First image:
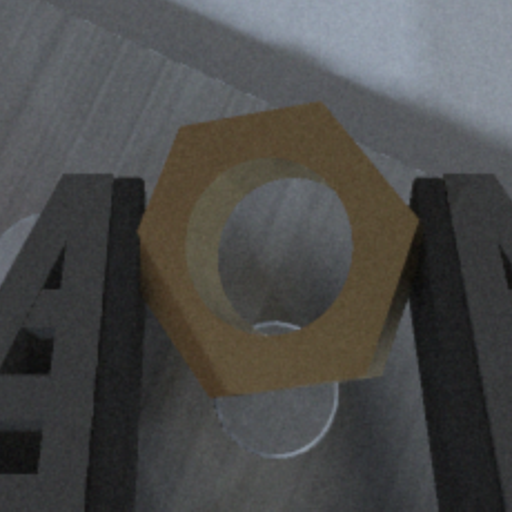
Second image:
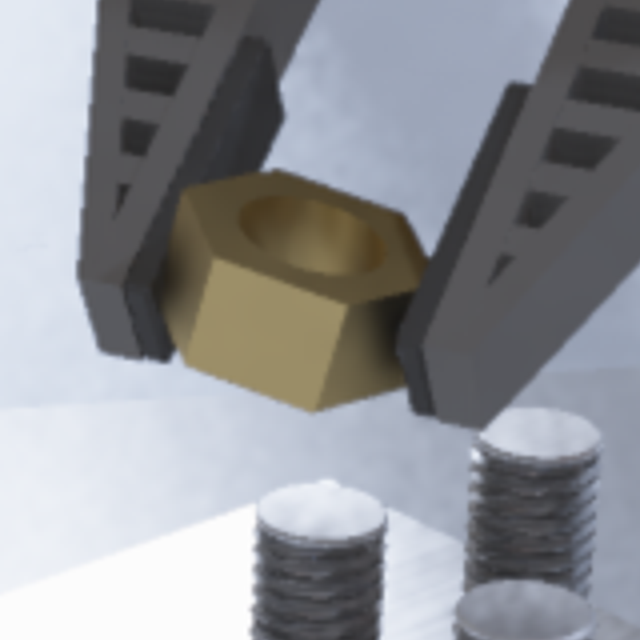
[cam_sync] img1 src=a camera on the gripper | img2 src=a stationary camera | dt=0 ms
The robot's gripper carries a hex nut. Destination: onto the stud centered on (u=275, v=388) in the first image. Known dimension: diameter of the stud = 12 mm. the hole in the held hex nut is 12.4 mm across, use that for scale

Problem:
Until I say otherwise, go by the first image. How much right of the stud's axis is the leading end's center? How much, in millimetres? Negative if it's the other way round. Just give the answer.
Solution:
0.7

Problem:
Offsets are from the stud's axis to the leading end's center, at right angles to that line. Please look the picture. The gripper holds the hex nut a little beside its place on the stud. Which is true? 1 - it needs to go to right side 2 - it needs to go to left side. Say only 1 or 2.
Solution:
2

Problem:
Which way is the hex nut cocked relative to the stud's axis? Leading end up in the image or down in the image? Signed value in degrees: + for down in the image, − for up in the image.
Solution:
1

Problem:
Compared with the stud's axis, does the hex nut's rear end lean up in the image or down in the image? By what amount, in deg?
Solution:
up, 1°

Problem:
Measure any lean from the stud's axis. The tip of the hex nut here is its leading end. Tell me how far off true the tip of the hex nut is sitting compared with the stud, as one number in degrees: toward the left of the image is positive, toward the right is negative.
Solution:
-13°

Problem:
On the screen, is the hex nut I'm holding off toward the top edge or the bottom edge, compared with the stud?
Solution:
top

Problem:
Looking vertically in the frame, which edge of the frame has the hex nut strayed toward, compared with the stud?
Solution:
The top edge
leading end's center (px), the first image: (292, 256)
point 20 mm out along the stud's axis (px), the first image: (287, 394)
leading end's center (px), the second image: (279, 343)
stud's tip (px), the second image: (321, 511)
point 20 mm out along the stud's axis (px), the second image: (333, 293)
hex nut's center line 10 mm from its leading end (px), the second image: (311, 237)
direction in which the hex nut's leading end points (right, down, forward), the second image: [-0.23, 0.82, 0.52]
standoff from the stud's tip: 19.1 mm
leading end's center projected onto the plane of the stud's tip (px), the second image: (269, 555)
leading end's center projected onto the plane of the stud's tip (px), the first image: (280, 272)
